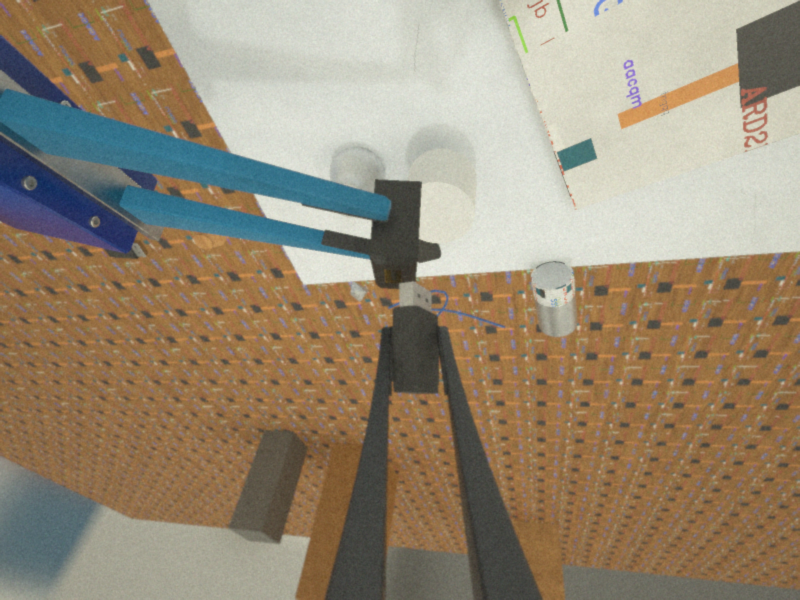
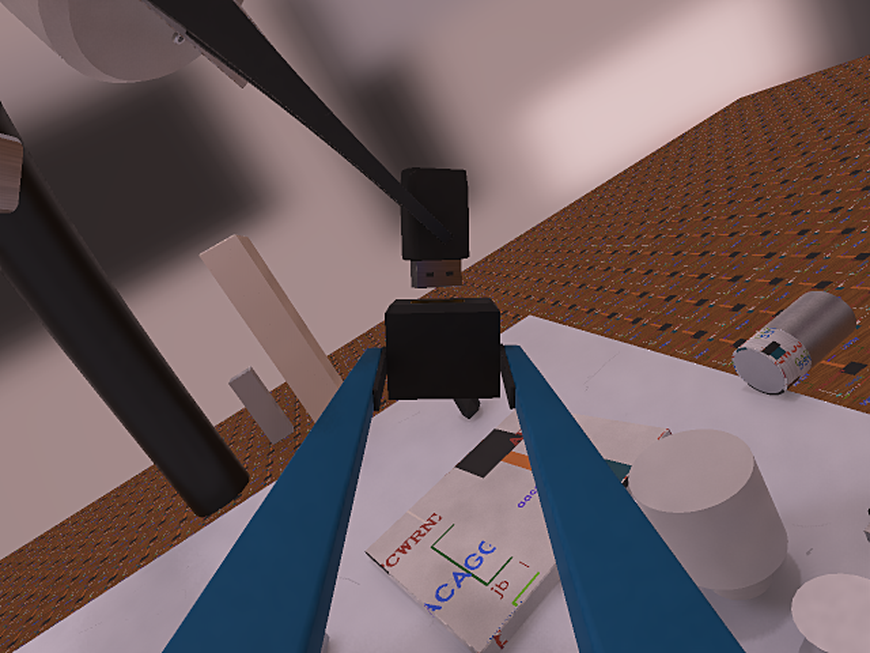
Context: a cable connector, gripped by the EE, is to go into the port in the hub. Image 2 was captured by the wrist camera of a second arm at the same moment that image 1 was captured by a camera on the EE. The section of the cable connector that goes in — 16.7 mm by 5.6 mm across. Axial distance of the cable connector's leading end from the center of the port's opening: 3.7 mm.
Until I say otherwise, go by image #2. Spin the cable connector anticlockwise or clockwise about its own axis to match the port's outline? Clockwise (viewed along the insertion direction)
Clockwise
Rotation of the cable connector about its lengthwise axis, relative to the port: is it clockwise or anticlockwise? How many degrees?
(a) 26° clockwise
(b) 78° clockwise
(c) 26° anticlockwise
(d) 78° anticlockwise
c
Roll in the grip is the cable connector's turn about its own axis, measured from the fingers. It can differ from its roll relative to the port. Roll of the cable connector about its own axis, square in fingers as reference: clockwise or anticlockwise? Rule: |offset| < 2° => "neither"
Anticlockwise
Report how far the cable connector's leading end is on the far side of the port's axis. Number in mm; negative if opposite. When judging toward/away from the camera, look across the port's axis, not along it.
+8.8
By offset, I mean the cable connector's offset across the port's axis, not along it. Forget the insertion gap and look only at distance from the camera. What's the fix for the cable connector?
Move it toward the camera.
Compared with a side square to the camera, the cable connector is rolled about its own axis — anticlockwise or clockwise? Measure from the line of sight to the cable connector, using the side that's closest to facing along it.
Anticlockwise
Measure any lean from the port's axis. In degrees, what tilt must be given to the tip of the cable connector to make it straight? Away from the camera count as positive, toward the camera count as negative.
+3°
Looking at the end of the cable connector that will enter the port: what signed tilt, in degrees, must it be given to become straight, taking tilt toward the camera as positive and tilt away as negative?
-3°
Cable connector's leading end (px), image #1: [415, 287]
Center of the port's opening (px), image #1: [393, 277]
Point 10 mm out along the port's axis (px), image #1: [391, 302]
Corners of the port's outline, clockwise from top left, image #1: [383, 269], [401, 270], [401, 283], [385, 282]
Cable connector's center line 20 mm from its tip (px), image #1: [416, 340]
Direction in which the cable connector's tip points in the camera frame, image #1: [0.00, -0.97, 0.23]
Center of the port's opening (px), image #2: [437, 301]
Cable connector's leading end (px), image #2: [436, 286]
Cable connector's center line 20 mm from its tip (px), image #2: [435, 227]
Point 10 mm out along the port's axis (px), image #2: [437, 270]
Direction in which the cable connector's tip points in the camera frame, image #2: [0.03, 0.99, 0.14]
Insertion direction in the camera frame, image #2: [0.02, 0.98, 0.20]
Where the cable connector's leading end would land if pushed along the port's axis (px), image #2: [436, 297]
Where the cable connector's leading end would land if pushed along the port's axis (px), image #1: [416, 278]
